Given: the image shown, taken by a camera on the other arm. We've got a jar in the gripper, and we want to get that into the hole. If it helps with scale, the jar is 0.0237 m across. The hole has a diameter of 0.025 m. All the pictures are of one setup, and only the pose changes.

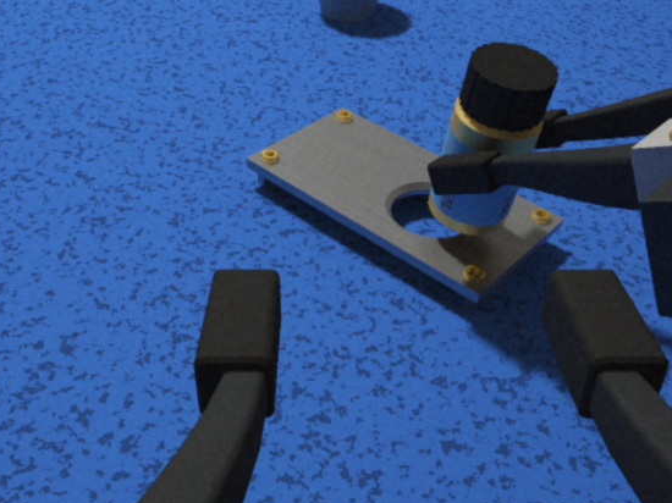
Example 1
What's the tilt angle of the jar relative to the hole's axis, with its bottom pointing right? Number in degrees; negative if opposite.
-3

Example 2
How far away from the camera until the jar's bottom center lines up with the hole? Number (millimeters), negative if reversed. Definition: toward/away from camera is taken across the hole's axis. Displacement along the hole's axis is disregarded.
7.1

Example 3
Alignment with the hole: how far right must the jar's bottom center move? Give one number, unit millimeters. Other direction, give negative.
-10.7

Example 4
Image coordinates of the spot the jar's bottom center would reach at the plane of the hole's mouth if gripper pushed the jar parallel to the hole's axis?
[461, 229]

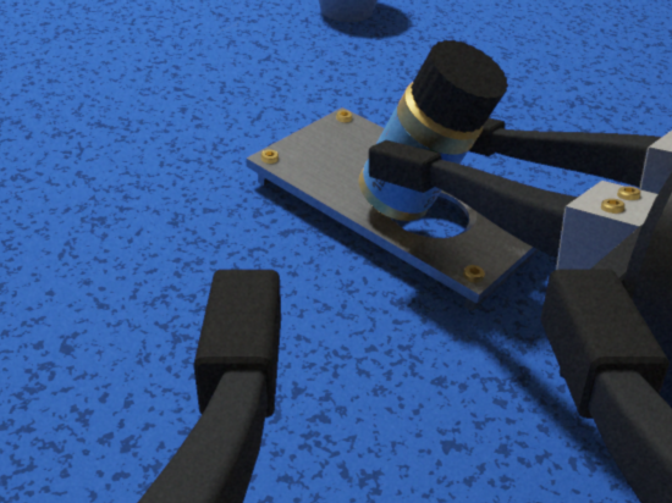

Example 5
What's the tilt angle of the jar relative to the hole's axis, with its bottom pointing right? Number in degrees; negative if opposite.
-18

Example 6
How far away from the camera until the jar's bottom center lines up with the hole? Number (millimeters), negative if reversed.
2.9

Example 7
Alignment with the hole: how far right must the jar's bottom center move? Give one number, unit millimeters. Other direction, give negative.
12.6

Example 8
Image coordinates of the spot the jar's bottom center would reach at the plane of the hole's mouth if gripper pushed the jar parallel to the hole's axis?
[389, 207]

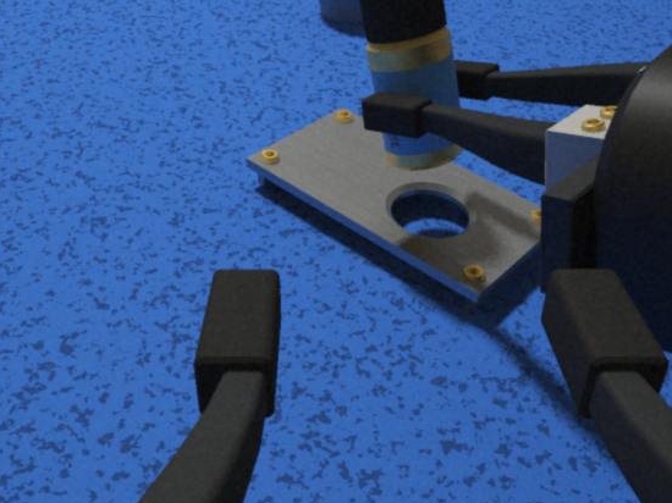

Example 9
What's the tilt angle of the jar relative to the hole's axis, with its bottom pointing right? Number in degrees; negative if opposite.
19

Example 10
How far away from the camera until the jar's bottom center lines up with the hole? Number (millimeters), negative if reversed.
-2.7

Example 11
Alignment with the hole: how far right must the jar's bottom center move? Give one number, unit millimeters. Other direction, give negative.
4.3

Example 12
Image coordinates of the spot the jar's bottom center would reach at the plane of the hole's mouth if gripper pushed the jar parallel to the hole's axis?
[418, 201]

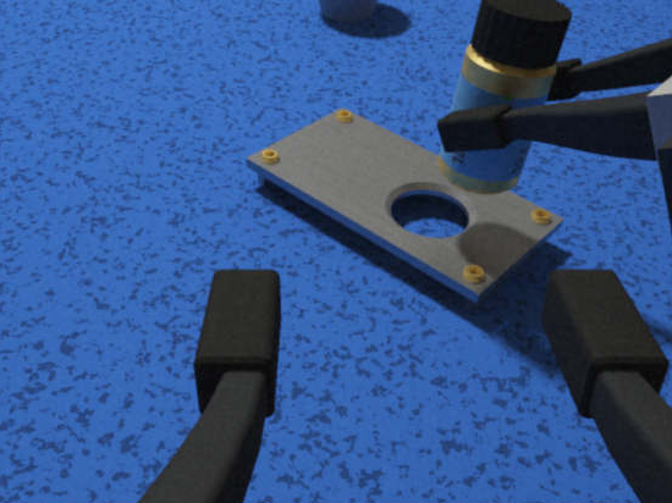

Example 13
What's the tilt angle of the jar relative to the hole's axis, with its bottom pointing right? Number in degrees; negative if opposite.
-2

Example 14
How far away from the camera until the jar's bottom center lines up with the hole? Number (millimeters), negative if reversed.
5.7

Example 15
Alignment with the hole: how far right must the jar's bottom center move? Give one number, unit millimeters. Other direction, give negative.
-11.0

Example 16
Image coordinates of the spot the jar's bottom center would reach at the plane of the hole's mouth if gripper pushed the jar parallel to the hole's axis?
[463, 226]

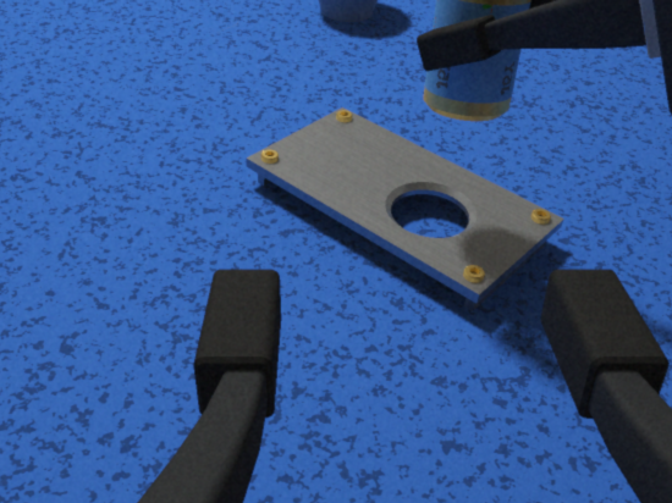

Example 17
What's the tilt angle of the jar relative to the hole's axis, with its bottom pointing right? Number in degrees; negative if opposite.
3

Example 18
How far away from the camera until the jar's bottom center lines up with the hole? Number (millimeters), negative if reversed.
2.1

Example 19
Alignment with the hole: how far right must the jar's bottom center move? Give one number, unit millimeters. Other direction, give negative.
-3.7

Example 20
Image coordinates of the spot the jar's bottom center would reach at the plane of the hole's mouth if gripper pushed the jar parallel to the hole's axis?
[441, 214]

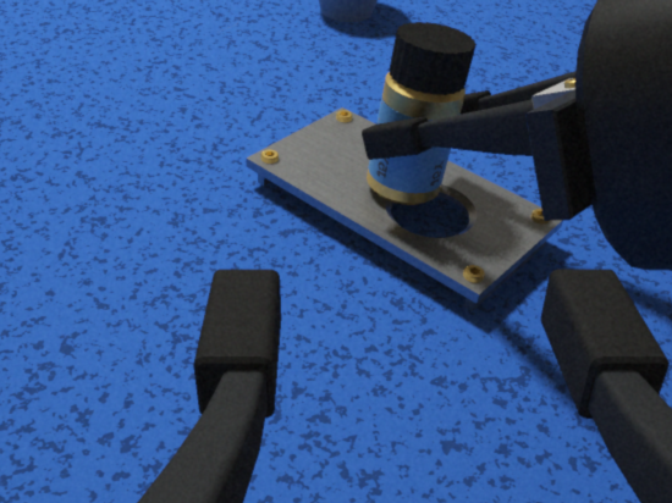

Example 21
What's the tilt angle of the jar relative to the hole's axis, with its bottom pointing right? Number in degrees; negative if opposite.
-3

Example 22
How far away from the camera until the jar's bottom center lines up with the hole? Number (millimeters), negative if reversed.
-6.9

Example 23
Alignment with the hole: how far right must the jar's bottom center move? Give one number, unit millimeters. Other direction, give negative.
10.2

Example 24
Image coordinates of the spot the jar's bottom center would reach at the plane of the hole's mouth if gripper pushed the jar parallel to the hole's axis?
[401, 190]

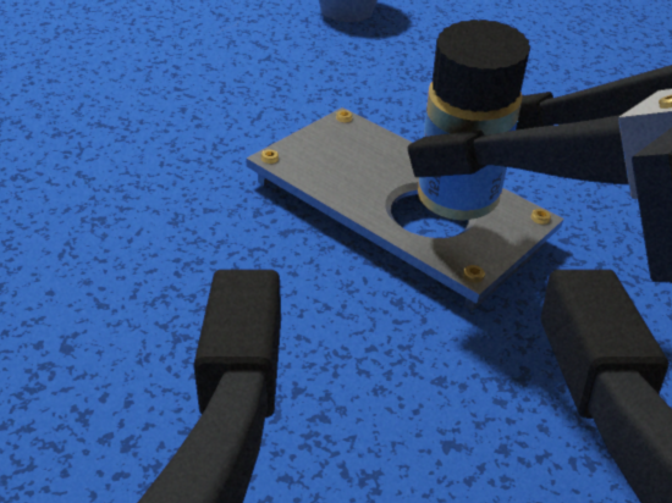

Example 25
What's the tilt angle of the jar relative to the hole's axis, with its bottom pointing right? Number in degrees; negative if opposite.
3

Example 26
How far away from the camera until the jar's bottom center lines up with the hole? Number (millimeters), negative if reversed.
9.8

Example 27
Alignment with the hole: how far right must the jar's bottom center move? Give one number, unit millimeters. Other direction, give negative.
-7.2

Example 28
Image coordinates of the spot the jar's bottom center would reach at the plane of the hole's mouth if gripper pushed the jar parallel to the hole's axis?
[450, 231]
